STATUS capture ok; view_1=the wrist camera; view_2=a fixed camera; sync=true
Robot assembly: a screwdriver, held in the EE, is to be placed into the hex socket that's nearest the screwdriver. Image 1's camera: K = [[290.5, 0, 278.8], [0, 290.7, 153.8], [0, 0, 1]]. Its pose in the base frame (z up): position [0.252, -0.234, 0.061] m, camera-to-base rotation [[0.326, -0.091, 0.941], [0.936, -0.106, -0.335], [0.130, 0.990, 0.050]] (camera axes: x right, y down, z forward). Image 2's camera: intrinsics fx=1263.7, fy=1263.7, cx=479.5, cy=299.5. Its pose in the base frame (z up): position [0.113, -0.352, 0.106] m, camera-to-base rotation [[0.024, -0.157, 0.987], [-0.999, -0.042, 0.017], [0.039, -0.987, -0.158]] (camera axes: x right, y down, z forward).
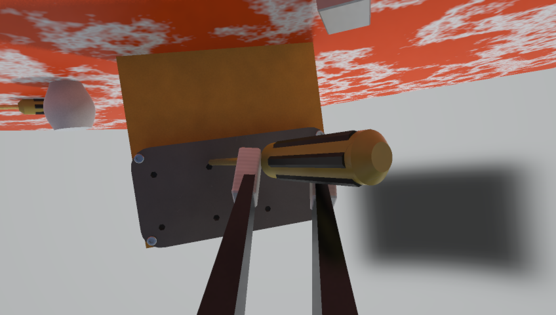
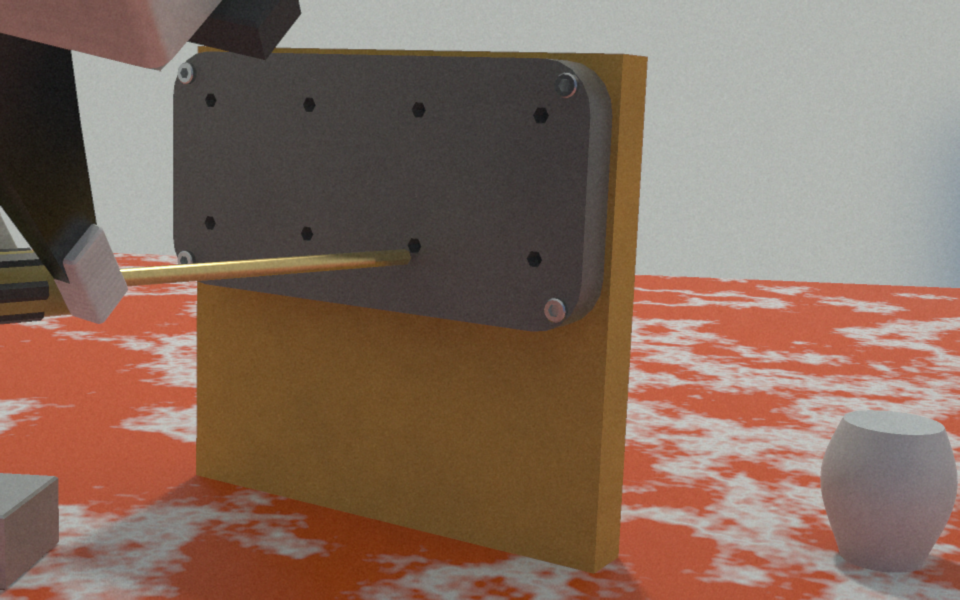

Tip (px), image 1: x=211, y=162
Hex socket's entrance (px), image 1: x=209, y=166
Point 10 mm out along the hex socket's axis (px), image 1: x=208, y=168
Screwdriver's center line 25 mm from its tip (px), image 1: x=225, y=161
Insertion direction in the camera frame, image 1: [-0.18, -0.03, 0.98]
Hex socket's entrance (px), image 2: x=414, y=245
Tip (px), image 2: x=407, y=256
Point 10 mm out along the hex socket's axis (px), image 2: x=389, y=249
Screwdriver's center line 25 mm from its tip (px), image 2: x=313, y=263
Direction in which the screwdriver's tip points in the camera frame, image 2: [0.77, -0.08, 0.63]
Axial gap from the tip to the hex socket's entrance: 0.7 mm
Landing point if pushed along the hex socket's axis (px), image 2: x=408, y=256
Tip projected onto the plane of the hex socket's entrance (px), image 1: x=211, y=162
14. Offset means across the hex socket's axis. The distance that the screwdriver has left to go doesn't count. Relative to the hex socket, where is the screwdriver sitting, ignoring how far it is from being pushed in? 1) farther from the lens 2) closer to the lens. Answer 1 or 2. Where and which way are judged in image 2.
1
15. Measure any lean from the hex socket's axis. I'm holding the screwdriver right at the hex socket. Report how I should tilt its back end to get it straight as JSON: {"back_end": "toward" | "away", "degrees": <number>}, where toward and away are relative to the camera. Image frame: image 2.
{"back_end": "toward", "degrees": 19}
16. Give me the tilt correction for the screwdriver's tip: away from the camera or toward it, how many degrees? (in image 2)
Away from the camera, 19°
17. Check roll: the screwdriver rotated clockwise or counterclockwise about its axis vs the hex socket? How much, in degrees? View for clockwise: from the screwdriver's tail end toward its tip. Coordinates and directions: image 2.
10° clockwise
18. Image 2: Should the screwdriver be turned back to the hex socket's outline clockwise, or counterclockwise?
counterclockwise
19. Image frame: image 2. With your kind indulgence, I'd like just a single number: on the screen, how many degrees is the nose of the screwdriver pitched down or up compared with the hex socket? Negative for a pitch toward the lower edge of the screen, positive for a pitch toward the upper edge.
-3°
